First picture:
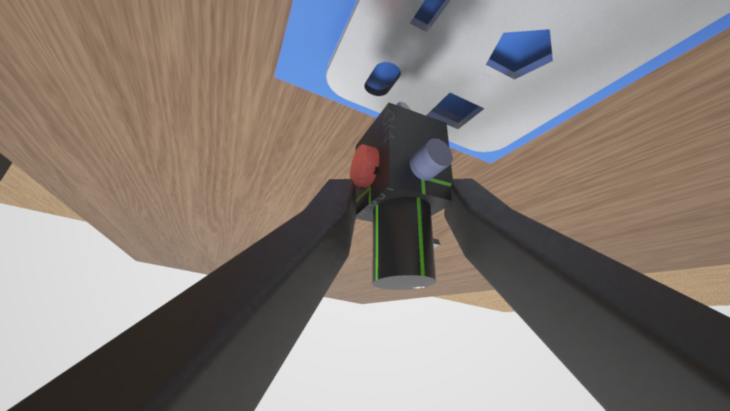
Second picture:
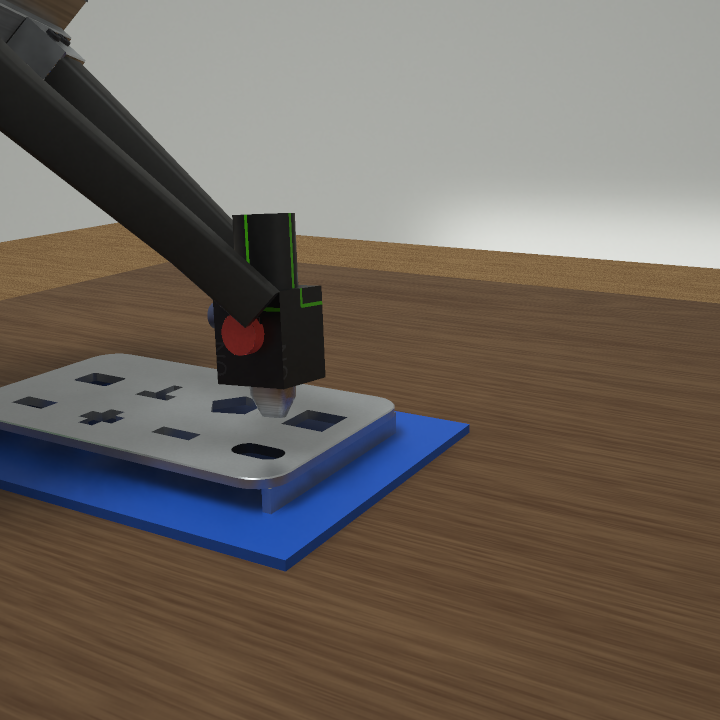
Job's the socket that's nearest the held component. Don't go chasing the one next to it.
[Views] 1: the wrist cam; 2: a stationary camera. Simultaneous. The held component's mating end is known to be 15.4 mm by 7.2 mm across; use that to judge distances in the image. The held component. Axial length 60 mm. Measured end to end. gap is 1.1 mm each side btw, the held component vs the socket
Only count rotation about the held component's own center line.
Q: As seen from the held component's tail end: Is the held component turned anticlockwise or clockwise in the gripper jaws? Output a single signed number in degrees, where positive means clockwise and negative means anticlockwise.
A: 27

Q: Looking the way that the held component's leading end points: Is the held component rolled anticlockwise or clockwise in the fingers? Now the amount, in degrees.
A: Clockwise, 27 degrees

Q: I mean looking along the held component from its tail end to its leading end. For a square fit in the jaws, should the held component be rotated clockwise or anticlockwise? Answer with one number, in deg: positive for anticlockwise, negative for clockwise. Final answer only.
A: 27
